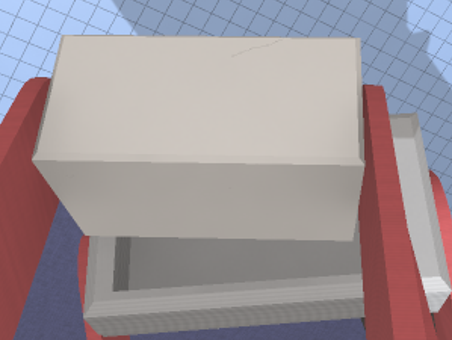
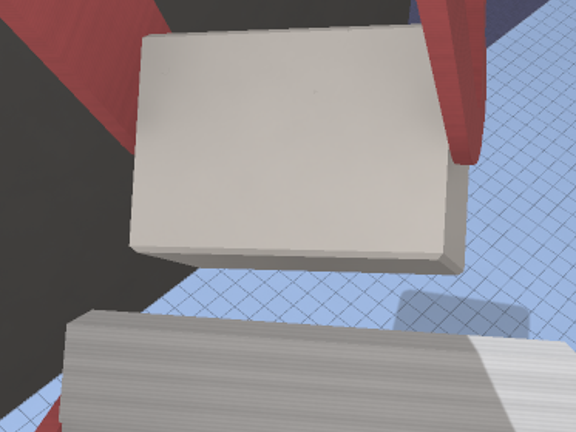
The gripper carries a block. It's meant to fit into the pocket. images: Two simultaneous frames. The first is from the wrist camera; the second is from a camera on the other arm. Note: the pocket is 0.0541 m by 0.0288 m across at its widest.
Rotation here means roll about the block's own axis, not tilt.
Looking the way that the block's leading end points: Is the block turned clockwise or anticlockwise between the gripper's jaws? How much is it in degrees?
0°
